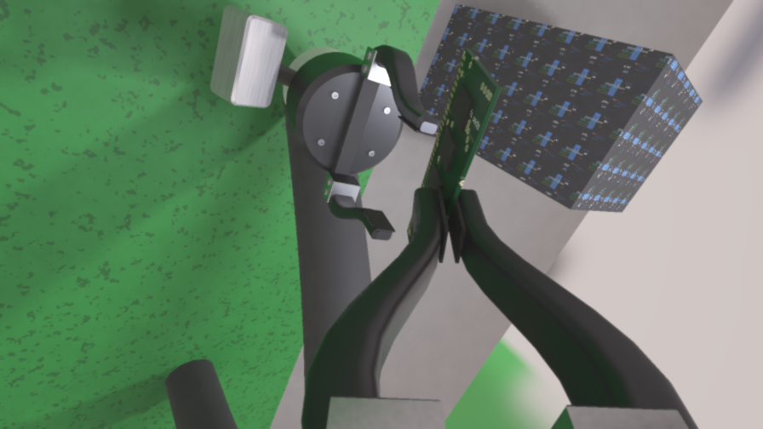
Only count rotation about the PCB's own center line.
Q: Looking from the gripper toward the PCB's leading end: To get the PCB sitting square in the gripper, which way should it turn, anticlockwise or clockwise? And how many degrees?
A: anticlockwise, 9°
